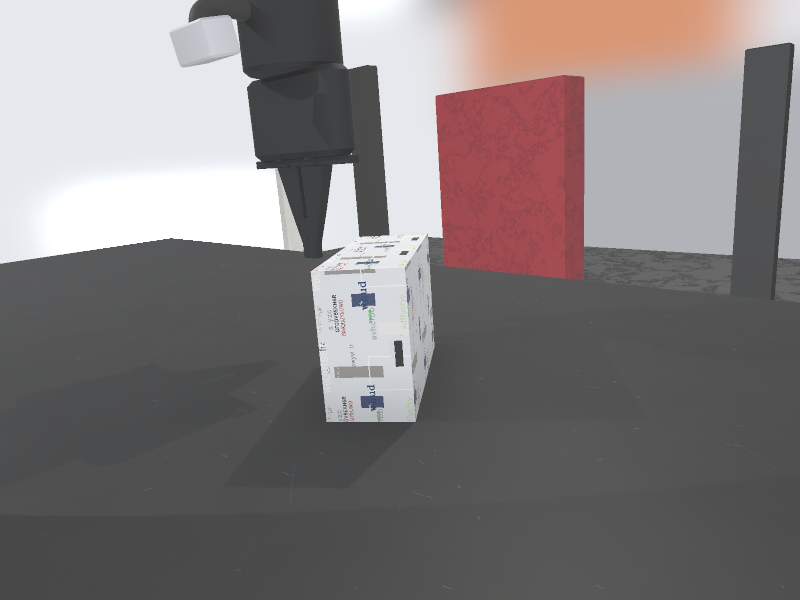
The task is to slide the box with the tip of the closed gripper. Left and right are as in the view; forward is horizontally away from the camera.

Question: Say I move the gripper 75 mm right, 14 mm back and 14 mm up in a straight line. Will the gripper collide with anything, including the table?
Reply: Yes.
